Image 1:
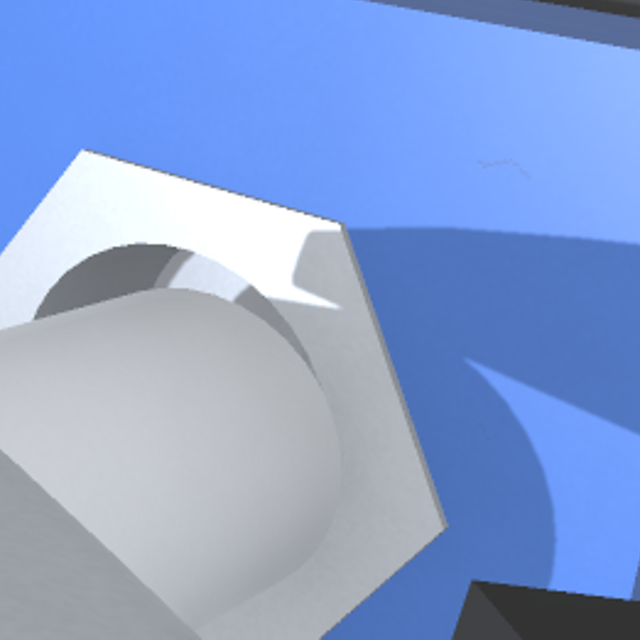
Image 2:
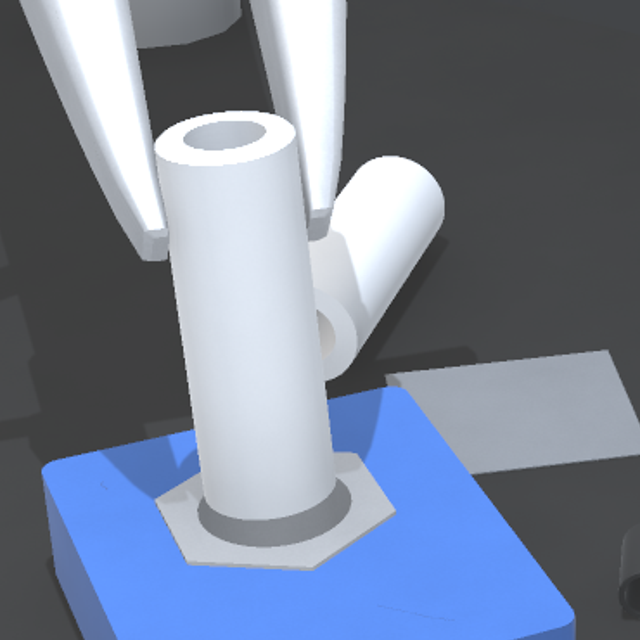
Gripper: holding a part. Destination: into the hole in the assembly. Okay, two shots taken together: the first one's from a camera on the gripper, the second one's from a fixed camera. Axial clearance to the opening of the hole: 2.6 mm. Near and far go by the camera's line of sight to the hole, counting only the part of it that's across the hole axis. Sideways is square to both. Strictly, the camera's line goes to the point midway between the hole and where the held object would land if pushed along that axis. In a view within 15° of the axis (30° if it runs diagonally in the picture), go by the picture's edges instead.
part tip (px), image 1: (188, 439)
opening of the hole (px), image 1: (163, 414)
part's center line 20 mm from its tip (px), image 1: (90, 480)
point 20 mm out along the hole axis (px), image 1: (57, 452)
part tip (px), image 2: (270, 486)
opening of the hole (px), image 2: (274, 505)
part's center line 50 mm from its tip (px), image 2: (246, 305)
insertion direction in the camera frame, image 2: [0.01, 0.89, 0.45]
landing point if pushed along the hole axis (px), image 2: (271, 495)
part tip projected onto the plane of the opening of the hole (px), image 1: (201, 434)

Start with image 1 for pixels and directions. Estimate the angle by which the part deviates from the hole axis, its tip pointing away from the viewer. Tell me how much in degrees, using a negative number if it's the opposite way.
3

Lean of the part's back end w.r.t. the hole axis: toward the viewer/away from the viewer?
toward

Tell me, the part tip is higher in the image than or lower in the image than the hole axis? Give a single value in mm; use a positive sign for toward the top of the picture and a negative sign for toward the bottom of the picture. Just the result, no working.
-3.4

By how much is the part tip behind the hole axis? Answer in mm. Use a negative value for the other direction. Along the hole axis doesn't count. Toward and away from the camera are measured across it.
-3.3

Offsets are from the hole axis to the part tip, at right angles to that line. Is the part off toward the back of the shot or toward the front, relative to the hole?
Toward the front
